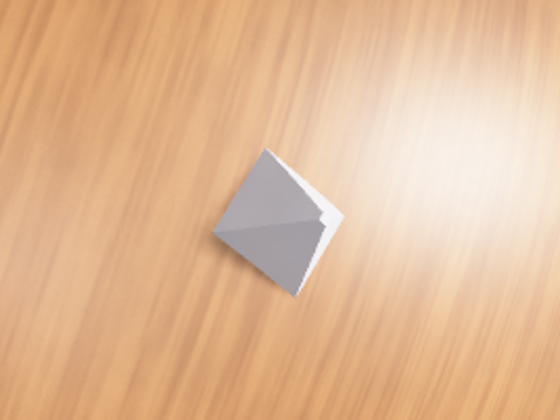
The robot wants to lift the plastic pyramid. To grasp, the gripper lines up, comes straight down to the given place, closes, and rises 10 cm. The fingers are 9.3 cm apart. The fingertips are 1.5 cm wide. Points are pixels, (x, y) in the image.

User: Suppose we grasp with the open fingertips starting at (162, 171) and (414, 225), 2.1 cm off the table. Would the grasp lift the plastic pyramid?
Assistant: No
